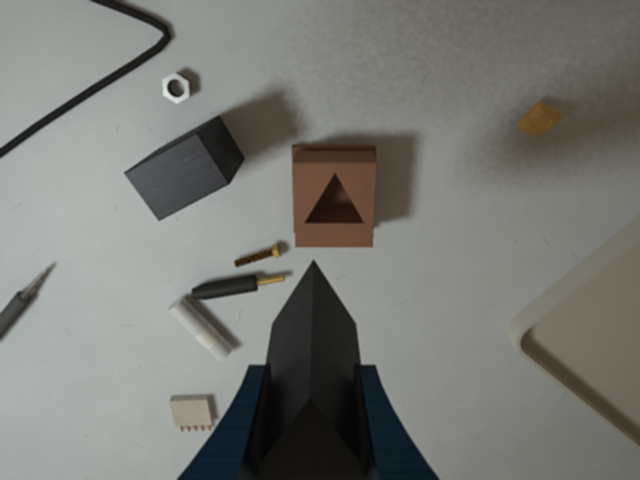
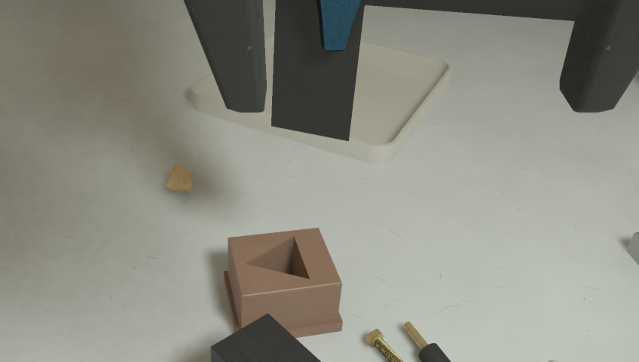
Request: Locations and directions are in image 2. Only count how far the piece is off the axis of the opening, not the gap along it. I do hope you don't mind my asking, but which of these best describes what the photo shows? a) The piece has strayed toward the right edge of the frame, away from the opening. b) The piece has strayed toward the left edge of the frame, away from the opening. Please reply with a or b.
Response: a

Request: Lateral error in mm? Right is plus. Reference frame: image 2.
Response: 10 mm

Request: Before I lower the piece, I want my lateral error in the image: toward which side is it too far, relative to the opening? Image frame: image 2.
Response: The right.

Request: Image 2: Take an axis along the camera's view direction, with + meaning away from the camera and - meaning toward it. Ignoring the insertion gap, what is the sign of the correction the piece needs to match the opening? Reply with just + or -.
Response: +

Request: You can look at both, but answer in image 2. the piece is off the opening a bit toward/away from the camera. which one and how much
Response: toward, 7 mm
